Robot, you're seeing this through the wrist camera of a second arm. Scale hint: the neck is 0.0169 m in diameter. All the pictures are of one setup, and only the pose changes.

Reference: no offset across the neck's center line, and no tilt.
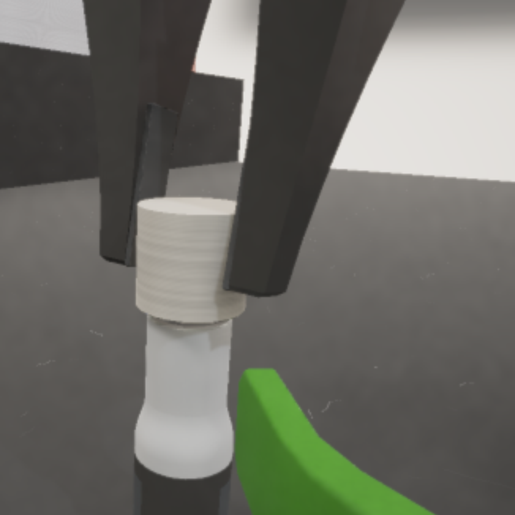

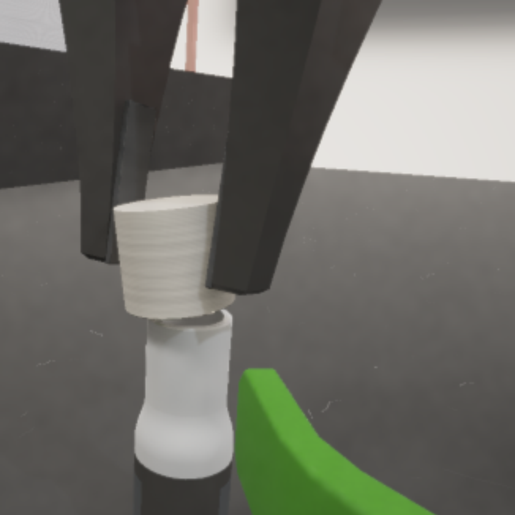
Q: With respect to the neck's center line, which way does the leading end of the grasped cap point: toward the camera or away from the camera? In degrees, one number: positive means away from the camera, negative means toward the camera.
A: -2
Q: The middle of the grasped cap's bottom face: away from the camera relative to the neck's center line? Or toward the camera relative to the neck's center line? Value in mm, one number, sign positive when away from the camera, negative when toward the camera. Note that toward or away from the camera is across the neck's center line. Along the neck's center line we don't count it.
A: -1
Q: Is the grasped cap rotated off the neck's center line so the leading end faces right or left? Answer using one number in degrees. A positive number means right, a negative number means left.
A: 8
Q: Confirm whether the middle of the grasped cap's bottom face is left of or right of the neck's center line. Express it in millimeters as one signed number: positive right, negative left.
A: -2
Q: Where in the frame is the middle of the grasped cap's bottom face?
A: (179, 303)
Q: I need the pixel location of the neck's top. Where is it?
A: (189, 314)
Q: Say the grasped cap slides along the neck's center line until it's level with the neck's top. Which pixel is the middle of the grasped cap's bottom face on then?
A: (179, 314)
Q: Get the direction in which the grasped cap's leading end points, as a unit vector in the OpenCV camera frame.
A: [0.10, 0.96, 0.24]

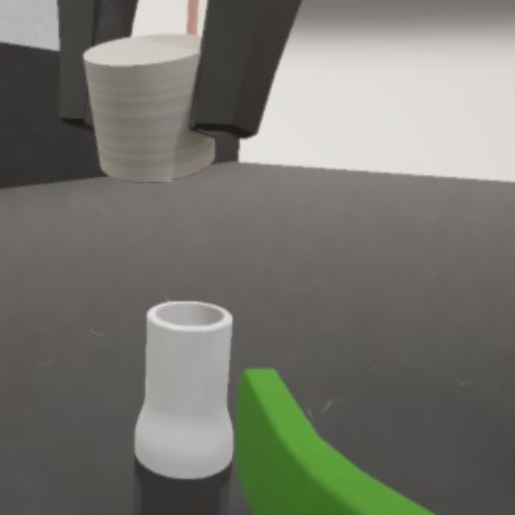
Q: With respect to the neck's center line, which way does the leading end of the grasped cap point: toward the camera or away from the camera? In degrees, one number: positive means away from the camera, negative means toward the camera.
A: 18
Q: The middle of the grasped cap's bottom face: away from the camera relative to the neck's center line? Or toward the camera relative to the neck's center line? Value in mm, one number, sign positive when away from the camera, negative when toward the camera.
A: 2
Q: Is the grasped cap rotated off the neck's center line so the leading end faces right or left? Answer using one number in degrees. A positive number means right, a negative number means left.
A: 6
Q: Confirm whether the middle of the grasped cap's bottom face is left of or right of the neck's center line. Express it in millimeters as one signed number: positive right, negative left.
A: -7
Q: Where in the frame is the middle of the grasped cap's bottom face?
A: (157, 159)
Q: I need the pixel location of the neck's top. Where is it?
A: (189, 314)
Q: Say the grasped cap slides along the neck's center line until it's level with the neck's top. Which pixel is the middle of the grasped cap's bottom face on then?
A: (153, 309)
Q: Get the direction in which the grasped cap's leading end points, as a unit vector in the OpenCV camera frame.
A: [0.10, 0.82, 0.56]

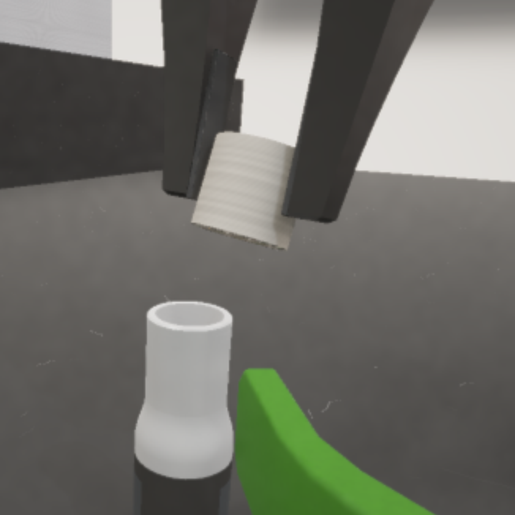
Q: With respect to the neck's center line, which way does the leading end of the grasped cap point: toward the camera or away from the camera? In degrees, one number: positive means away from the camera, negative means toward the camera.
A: -13
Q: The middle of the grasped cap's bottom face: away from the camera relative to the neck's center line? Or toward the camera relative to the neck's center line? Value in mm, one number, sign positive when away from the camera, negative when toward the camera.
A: 16
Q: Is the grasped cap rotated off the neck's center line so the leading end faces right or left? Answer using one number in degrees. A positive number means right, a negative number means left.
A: -13
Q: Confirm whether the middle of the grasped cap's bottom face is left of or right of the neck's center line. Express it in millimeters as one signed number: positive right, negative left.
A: 9
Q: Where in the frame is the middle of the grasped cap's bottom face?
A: (238, 237)
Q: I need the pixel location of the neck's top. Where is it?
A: (189, 314)
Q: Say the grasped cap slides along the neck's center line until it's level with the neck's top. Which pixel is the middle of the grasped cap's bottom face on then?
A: (234, 292)
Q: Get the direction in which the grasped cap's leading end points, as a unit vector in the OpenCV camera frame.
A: [-0.28, 0.96, 0.08]

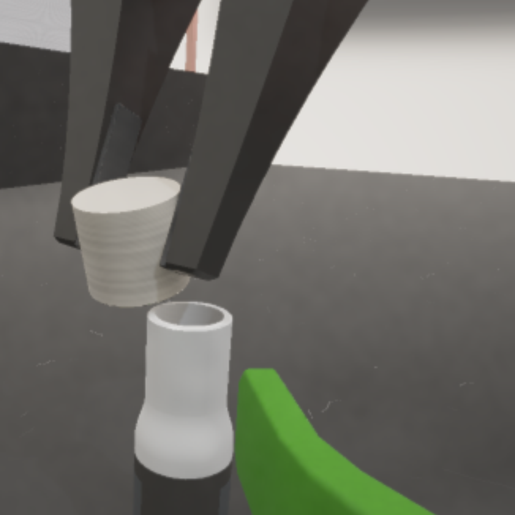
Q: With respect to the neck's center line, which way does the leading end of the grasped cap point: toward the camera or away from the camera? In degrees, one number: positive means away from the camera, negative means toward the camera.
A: 10
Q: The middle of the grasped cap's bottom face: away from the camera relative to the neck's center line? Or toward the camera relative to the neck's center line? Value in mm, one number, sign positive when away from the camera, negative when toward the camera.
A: 9
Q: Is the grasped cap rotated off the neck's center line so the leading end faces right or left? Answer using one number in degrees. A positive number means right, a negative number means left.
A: 8
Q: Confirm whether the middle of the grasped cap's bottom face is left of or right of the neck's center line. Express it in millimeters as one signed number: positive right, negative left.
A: -11
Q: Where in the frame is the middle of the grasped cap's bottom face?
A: (139, 282)
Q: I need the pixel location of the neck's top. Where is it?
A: (189, 314)
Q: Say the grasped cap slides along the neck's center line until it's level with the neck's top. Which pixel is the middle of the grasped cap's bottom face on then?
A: (139, 298)
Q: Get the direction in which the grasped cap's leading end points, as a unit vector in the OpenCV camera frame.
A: [0.12, 0.89, 0.45]

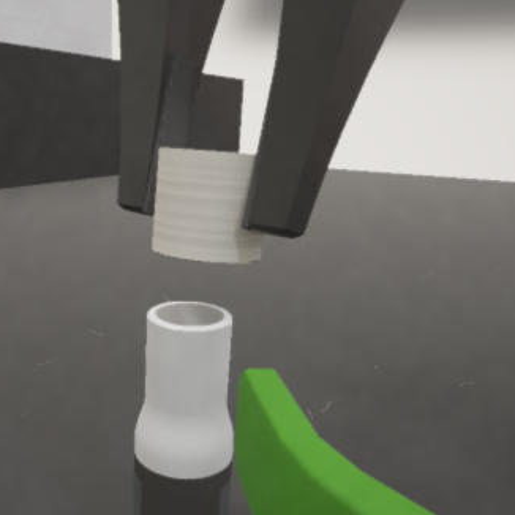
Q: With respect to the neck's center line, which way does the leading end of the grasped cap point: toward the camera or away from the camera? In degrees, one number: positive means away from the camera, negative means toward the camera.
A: -4
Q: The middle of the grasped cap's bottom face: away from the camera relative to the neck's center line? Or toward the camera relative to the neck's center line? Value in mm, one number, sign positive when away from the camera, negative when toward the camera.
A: 4
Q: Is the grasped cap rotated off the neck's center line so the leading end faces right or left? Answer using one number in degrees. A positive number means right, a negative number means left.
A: -2
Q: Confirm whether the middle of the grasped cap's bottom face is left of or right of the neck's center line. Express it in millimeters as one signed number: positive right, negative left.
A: 3
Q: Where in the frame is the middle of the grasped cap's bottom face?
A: (205, 253)
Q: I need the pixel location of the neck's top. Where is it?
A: (189, 314)
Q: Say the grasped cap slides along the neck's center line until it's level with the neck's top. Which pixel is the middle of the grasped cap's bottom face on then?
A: (202, 308)
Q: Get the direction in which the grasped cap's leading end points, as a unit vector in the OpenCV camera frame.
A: [-0.07, 0.97, 0.22]

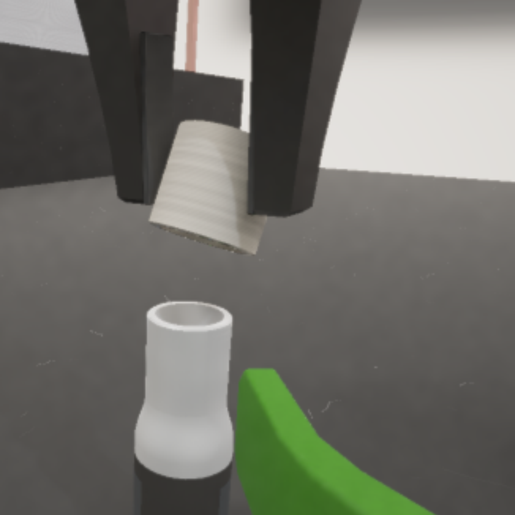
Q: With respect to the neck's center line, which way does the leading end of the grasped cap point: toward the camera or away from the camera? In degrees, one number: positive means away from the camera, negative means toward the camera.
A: -15
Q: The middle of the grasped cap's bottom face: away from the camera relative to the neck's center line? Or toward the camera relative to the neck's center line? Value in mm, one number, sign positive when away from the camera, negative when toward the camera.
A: 2
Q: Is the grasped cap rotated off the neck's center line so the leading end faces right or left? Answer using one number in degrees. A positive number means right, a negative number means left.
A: -15
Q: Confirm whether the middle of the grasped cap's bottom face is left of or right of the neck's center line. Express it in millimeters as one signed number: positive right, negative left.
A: 2
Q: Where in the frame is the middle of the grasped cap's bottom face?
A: (201, 239)
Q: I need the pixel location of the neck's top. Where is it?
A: (189, 314)
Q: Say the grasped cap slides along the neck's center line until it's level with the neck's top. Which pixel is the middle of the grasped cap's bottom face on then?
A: (197, 311)
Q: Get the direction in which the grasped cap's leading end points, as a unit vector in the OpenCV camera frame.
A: [-0.30, 0.95, 0.05]

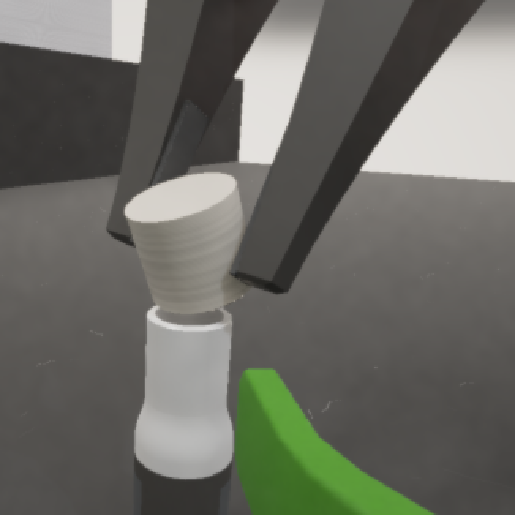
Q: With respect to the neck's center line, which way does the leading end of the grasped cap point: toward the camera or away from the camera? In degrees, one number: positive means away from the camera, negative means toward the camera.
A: 13
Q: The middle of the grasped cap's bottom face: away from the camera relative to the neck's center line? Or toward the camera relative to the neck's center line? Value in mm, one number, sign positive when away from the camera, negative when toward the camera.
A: 4
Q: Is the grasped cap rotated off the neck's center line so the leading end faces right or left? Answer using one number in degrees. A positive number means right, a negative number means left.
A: 16
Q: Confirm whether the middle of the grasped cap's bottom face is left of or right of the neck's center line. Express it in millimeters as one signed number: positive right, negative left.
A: 3
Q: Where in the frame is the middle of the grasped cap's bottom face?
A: (204, 285)
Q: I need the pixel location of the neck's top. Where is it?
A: (189, 314)
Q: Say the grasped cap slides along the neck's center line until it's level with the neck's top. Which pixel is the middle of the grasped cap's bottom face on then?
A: (202, 307)
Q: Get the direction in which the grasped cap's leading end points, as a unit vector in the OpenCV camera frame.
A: [0.27, 0.85, 0.46]
